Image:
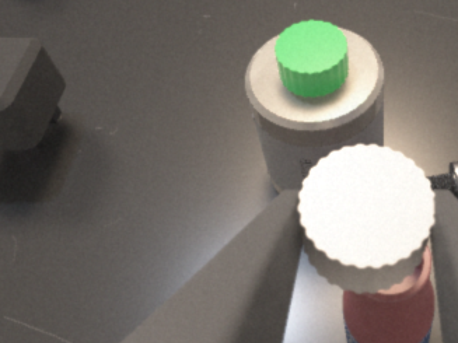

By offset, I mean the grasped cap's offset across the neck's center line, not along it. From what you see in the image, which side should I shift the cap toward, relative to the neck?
The right
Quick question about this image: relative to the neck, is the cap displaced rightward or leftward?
It's displaced leftward.
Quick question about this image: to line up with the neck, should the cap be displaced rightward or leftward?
It should be displaced rightward.
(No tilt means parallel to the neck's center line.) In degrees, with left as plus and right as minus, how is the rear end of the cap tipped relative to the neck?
-4°
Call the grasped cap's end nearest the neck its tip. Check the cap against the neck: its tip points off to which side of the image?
Left
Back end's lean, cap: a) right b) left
a
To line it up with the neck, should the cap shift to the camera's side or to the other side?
the other side
